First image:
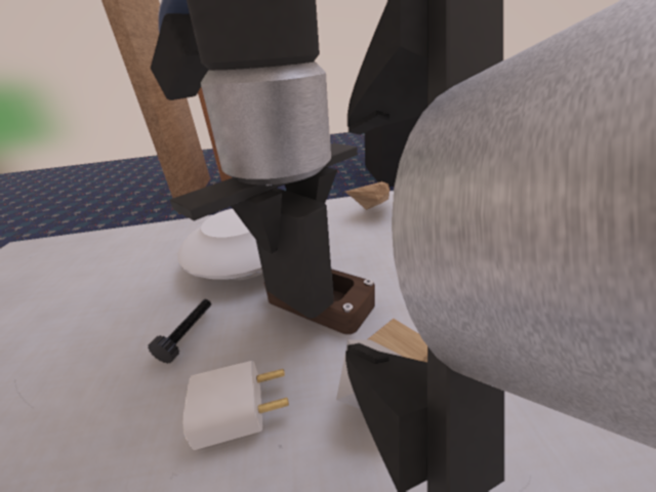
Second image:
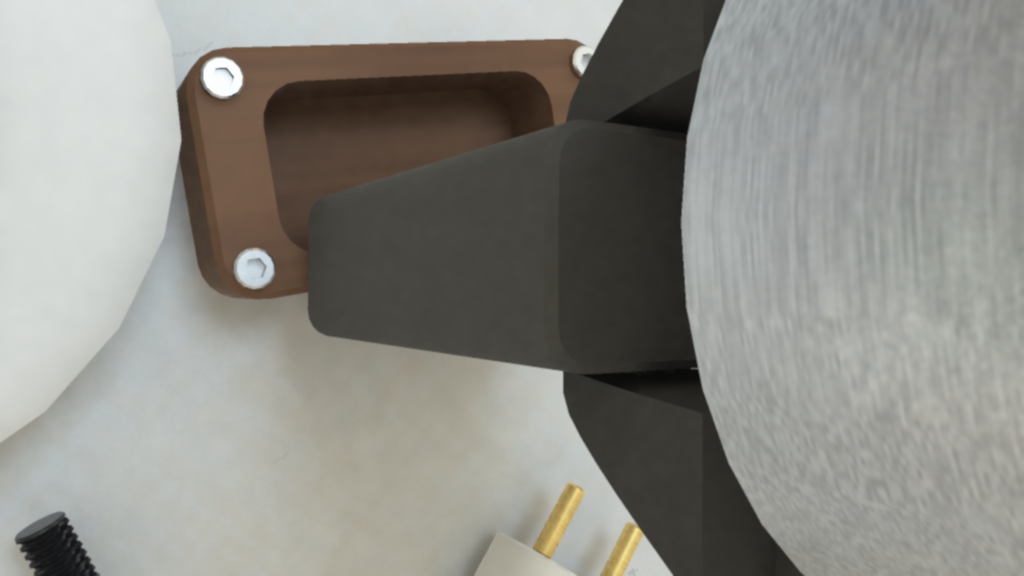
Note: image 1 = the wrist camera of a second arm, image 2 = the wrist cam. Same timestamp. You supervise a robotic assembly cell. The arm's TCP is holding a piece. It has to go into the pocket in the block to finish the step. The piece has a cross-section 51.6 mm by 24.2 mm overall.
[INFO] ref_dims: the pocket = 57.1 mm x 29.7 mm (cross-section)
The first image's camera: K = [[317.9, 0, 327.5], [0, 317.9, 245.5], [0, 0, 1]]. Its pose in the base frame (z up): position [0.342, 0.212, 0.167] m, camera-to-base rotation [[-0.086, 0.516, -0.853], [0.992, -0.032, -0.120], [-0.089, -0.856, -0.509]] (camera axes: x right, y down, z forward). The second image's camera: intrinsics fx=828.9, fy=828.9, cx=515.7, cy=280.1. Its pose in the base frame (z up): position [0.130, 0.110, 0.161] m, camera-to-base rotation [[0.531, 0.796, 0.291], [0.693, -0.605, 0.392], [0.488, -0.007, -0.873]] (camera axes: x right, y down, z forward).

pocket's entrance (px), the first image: (315, 281)
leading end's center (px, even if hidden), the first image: (298, 295)
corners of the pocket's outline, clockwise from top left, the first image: (275, 282), (298, 262), (357, 280), (337, 304)
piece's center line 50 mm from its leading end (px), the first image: (290, 235)
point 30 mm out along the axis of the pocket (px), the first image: (311, 248)
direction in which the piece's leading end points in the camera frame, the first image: [0.06, 0.85, 0.53]
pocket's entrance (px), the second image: (427, 156)
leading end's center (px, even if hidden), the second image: (444, 268)
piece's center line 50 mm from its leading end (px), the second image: (611, 259)
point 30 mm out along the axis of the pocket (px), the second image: (504, 129)
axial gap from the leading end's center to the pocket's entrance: 1.2 mm
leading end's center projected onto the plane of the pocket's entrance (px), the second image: (442, 268)
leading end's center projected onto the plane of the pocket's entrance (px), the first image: (299, 296)
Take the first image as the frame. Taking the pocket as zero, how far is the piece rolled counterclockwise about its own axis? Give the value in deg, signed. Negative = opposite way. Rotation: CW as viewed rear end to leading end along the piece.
-10
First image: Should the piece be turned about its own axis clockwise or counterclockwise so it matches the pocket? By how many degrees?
counterclockwise, 10°
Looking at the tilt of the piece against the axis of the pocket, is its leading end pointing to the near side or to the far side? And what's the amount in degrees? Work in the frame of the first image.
far side, 1°
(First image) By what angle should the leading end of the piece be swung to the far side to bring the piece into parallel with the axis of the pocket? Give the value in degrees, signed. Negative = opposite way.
-1
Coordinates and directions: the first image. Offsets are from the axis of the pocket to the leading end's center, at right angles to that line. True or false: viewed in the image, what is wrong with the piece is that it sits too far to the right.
False
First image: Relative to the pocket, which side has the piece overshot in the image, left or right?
Left
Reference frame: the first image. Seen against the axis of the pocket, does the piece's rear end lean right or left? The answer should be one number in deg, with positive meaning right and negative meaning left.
1
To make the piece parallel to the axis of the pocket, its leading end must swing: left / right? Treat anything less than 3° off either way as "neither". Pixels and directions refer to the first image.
neither
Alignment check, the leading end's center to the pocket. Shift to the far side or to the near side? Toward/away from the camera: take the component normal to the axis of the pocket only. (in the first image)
far side
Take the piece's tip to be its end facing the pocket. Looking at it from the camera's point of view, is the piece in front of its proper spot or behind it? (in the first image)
front
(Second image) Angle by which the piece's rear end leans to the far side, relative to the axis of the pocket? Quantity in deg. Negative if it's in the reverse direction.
2
